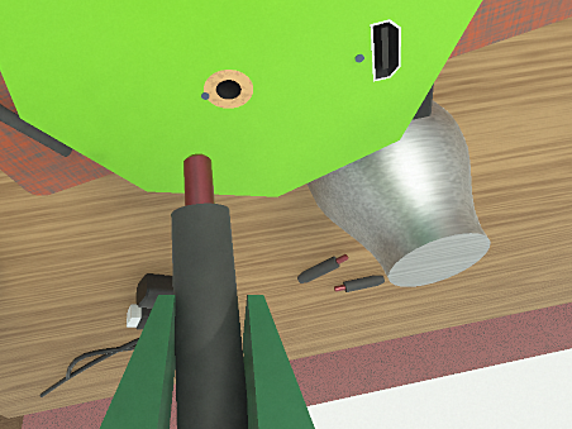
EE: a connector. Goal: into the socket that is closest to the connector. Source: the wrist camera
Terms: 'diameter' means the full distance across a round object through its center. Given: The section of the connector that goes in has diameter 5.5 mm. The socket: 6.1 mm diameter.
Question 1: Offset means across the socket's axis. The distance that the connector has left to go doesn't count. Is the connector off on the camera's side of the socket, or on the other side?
the camera's side
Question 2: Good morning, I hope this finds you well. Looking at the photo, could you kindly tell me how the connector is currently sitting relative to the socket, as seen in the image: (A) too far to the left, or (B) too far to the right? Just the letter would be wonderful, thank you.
A
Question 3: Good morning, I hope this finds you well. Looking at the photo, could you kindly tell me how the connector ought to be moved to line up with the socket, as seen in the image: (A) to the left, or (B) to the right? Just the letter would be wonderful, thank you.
B
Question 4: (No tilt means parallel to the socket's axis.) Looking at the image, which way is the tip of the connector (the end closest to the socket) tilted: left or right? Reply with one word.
left
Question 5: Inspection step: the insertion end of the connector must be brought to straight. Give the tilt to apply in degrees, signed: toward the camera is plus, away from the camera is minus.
-16°
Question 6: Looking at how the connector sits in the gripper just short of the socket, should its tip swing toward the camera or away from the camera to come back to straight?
Its tip should swing 16° away from the camera.
